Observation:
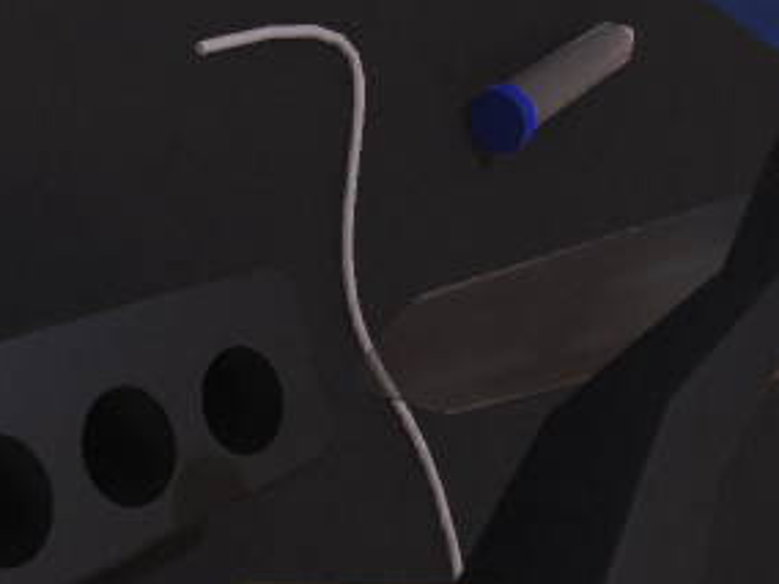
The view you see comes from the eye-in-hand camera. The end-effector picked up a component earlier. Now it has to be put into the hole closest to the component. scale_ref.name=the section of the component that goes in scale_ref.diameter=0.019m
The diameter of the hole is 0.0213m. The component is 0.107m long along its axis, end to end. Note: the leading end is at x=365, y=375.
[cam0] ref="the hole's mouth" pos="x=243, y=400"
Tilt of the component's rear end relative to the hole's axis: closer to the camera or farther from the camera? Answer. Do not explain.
Farther

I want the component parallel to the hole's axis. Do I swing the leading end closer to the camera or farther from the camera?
Farther

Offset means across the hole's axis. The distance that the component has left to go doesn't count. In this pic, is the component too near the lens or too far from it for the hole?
Too near

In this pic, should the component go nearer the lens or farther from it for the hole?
Farther

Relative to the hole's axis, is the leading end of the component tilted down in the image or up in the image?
Down

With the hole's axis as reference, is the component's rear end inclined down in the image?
No
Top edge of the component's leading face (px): x=361, y=361
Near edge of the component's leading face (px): x=355, y=377
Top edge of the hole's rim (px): x=235, y=346
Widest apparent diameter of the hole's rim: 110 px
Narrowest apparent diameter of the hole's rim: 81 px
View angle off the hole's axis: 36°
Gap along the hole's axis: 45.2 mm
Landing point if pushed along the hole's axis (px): x=217, y=400
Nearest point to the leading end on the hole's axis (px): x=393, y=376
